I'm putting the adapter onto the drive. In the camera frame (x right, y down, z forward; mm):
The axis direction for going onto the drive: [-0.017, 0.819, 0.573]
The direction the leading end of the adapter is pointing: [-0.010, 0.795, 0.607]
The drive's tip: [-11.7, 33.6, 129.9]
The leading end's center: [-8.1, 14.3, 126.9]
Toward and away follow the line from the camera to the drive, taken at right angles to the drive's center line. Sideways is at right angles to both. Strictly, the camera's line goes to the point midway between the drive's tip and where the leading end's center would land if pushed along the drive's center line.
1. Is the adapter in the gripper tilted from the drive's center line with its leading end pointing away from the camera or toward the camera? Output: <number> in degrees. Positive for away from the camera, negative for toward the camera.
2.3
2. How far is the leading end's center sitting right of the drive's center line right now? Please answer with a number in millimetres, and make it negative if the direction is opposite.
4.0
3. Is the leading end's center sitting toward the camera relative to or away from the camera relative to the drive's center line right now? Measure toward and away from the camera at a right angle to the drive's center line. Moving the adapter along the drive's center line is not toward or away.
Away
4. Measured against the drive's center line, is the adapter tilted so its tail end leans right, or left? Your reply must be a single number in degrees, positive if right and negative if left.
-0.6
